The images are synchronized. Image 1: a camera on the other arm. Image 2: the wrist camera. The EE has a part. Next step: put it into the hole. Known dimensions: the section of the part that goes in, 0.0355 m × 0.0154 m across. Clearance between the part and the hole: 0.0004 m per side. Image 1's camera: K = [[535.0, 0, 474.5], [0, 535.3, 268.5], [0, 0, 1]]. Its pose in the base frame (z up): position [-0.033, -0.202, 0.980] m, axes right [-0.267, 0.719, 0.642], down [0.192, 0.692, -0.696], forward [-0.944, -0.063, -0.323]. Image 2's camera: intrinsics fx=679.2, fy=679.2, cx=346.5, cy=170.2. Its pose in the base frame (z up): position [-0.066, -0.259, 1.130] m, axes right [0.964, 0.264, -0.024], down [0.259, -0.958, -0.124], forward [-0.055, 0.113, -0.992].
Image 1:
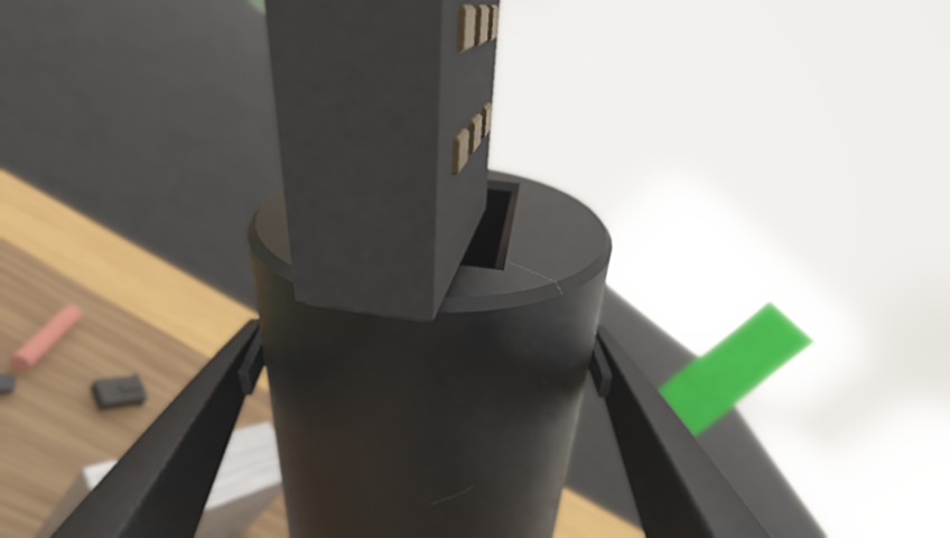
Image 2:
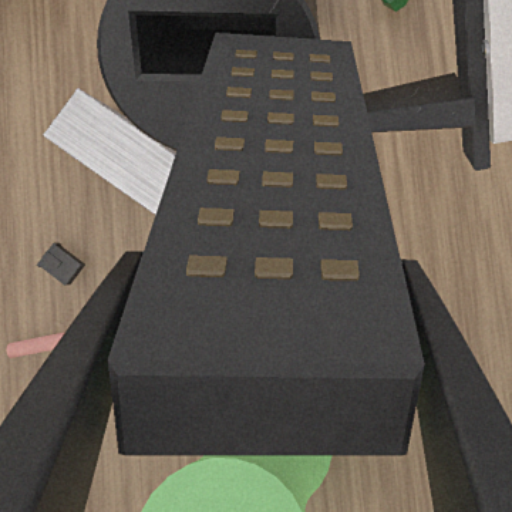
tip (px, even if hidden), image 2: (282, 63)
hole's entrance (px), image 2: (207, 47)
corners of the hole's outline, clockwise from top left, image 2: (134, 16), (275, 19), (276, 77), (140, 75)
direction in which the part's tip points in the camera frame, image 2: [-0.07, -0.48, 0.87]
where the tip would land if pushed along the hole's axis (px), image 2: (282, 61)
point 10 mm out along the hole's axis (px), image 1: (461, 154)

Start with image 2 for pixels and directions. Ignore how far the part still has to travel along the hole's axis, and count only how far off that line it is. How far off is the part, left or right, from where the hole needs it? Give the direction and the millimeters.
20.4 mm right

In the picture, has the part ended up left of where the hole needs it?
No
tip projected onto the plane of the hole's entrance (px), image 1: (409, 260)

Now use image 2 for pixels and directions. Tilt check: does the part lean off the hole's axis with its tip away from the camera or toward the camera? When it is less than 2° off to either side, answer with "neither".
neither

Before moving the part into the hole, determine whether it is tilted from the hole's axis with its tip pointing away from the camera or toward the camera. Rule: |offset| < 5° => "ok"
ok
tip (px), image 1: (409, 252)

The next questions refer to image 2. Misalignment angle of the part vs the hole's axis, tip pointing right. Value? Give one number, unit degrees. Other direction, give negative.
0

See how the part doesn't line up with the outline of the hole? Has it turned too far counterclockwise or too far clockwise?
clockwise

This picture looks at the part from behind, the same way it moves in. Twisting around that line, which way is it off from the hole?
Clockwise.
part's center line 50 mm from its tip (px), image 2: (279, 148)

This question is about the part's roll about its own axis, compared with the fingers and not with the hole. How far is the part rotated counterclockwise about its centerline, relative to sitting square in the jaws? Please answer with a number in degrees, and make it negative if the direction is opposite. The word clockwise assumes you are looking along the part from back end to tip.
0
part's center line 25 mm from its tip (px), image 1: (410, 57)
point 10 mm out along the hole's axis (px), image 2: (203, 60)
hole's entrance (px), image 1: (458, 212)
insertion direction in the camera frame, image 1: [-0.07, 0.89, 0.46]
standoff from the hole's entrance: 1.3 mm

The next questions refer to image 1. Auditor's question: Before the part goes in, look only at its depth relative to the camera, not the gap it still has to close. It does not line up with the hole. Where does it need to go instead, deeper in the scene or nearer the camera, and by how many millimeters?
Deeper in the scene, 19.1 mm

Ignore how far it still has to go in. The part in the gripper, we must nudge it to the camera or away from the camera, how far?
Away from the camera, 19.1 mm.
